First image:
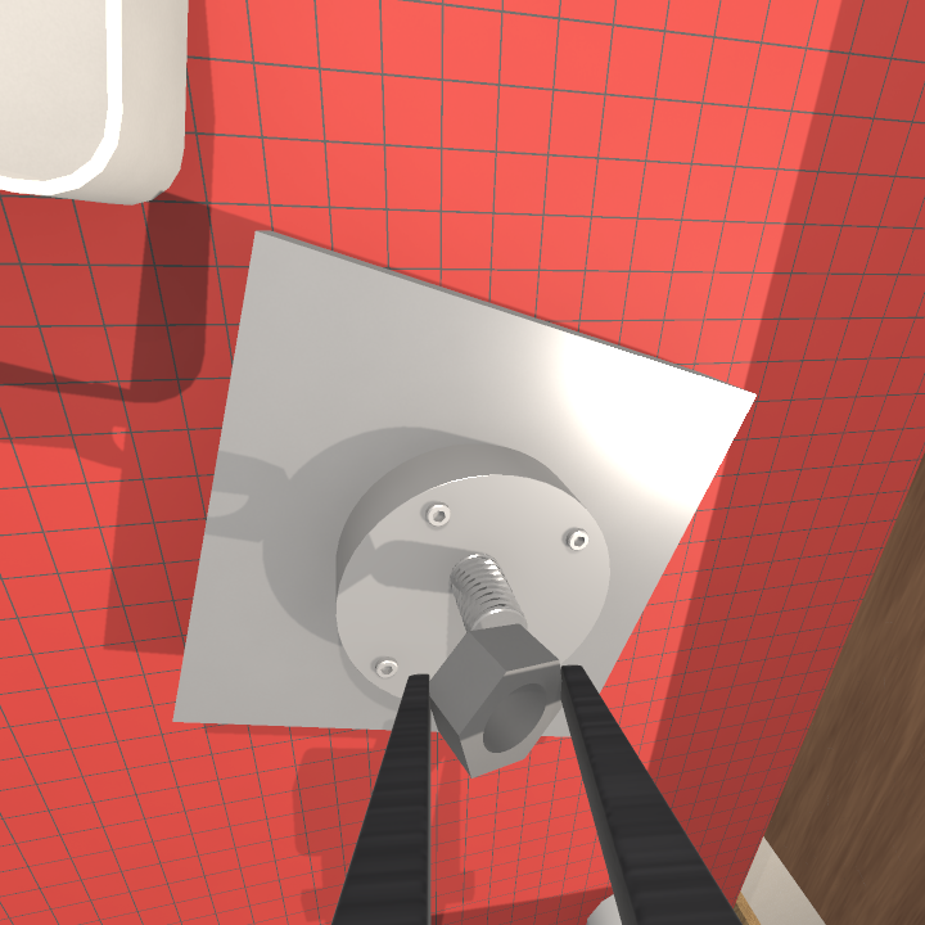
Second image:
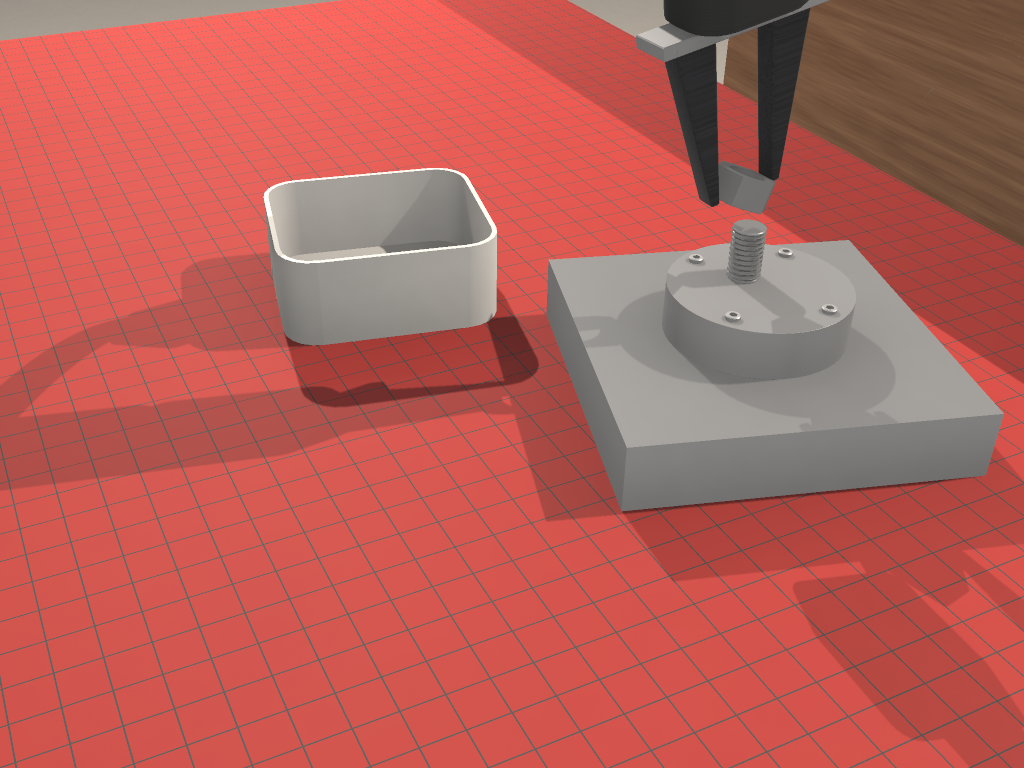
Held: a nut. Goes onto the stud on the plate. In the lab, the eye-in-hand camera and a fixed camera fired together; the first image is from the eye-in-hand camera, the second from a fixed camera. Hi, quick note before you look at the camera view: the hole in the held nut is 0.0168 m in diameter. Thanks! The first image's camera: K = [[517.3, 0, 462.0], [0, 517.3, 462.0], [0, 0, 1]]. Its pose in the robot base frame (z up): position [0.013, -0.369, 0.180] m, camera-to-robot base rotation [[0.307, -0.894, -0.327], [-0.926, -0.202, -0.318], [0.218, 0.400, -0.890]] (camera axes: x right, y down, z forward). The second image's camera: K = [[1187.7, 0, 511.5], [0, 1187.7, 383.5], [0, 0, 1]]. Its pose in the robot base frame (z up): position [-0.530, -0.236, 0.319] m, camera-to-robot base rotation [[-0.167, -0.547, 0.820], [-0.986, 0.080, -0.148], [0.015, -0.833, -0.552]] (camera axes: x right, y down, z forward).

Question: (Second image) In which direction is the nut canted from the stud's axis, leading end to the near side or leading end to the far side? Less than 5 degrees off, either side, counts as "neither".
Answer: Near side
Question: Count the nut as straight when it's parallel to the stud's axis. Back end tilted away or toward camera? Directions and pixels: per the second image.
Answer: away
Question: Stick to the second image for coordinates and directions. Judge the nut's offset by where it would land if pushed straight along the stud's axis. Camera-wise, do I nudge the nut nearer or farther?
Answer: farther
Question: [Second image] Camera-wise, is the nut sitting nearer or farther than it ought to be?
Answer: nearer
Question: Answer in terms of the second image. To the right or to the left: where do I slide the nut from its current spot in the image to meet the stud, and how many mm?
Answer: To the right, 7.8 mm
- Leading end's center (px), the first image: x=478, y=675
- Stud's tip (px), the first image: x=499, y=634
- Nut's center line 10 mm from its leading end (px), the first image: x=505, y=706
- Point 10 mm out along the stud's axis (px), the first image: x=511, y=663
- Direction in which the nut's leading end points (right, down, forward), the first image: [-0.55, -0.33, 0.77]
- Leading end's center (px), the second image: x=735, y=201
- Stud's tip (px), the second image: x=749, y=226
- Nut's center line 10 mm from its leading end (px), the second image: x=744, y=180
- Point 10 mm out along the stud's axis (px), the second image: x=752, y=206
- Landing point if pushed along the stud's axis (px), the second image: x=731, y=228
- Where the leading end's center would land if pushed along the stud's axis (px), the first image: x=465, y=634
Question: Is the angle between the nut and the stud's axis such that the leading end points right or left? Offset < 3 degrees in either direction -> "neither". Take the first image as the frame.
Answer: Left
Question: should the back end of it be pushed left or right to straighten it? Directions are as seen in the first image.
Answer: left
